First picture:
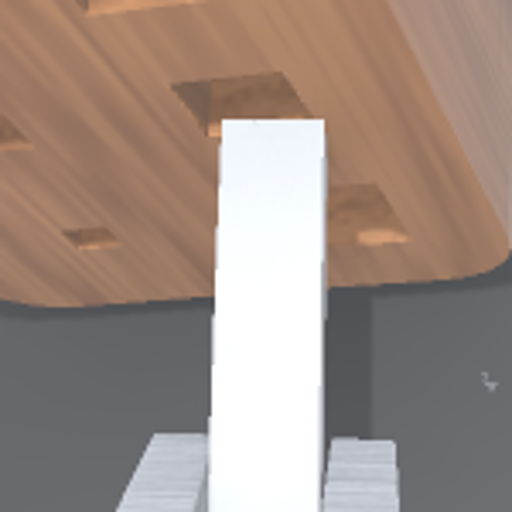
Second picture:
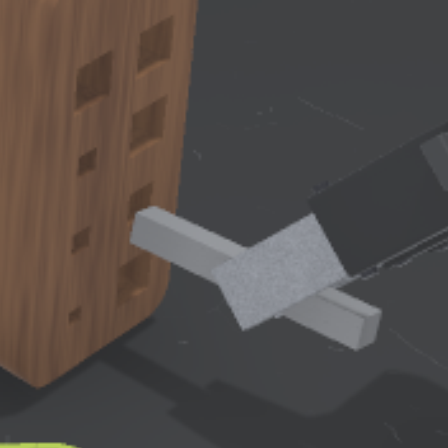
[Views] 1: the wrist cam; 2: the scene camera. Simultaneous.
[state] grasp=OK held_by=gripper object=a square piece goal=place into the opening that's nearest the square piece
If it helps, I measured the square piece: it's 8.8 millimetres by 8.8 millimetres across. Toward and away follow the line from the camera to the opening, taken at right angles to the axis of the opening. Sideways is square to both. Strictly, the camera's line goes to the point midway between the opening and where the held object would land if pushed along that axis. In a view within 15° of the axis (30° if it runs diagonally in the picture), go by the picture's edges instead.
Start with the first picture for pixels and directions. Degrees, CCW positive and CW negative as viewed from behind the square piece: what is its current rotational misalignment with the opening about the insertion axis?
-14.5°
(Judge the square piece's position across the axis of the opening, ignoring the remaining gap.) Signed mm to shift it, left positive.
3 mm
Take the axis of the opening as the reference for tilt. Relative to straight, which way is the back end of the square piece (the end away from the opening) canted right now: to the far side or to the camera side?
Camera side
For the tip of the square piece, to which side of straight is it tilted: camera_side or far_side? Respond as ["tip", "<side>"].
["tip", "far_side"]
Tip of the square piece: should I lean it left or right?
Right.
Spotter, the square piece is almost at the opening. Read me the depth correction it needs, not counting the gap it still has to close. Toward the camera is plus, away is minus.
+6 mm
